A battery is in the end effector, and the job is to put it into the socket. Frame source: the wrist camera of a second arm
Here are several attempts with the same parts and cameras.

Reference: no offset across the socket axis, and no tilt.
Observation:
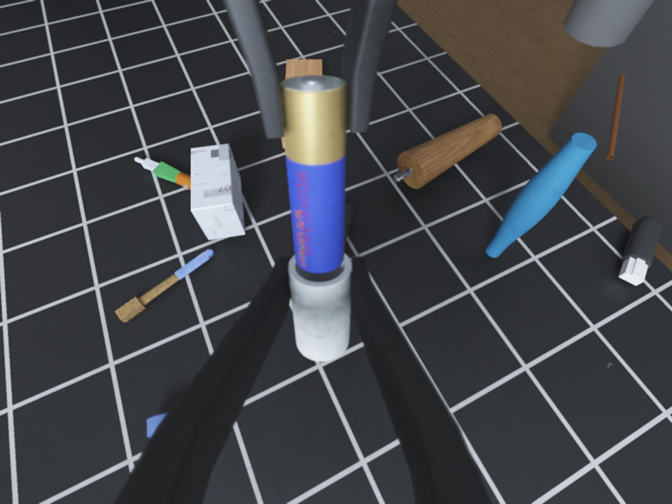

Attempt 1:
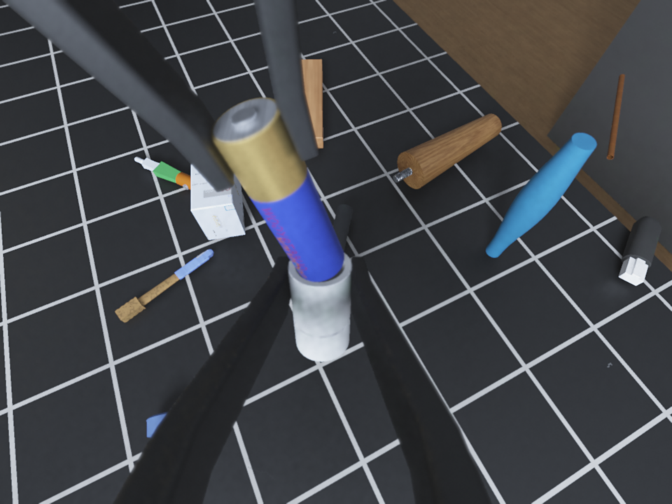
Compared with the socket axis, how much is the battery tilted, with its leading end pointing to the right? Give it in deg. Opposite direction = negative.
+16
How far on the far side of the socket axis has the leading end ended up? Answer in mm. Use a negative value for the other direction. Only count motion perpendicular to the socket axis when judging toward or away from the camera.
-2
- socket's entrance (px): [320, 264]
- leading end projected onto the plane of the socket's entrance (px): [321, 268]

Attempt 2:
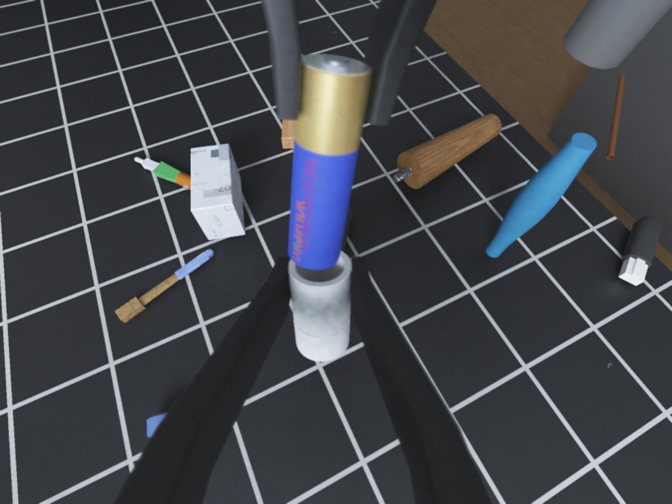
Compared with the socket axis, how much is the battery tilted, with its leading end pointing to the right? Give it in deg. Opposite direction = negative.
-7
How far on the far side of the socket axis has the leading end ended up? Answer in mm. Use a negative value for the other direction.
-6
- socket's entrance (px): [320, 264]
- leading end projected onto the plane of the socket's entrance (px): [315, 273]

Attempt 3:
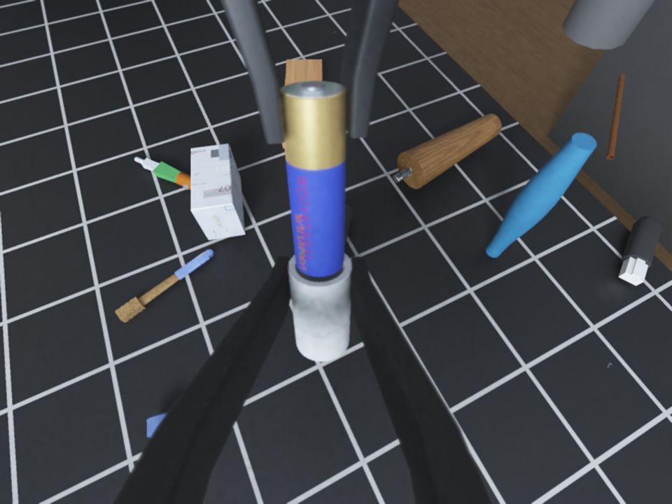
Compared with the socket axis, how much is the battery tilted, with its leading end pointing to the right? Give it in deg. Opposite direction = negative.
0
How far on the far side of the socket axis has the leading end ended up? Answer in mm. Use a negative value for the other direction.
0
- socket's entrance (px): [320, 264]
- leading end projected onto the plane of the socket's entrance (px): [320, 265]

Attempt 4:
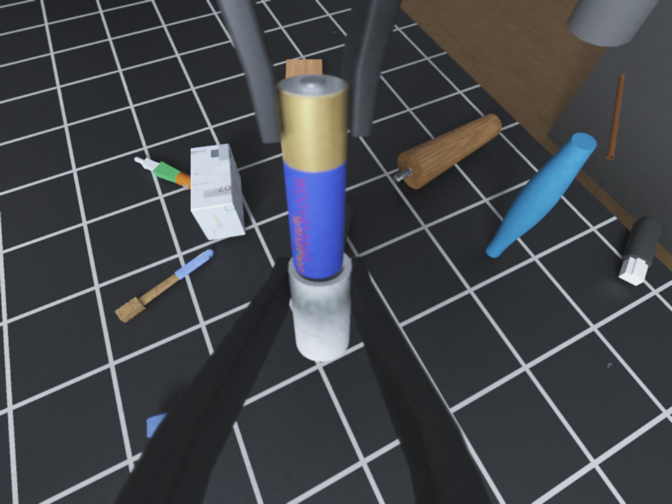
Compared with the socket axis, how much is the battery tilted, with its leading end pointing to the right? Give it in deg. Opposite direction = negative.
0
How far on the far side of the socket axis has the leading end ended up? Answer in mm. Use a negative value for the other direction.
-4
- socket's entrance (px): [320, 264]
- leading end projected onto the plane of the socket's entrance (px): [318, 271]

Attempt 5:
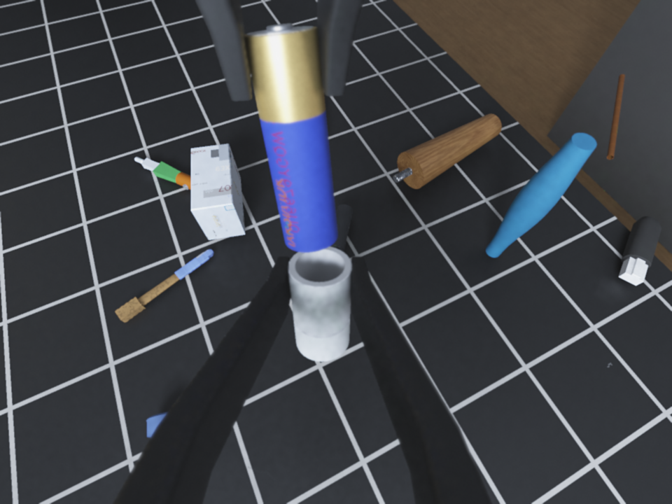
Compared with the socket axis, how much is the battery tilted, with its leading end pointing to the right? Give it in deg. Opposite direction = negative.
+5
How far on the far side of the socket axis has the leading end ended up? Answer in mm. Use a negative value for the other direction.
-5
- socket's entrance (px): [320, 264]
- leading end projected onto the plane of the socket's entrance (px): [313, 272]
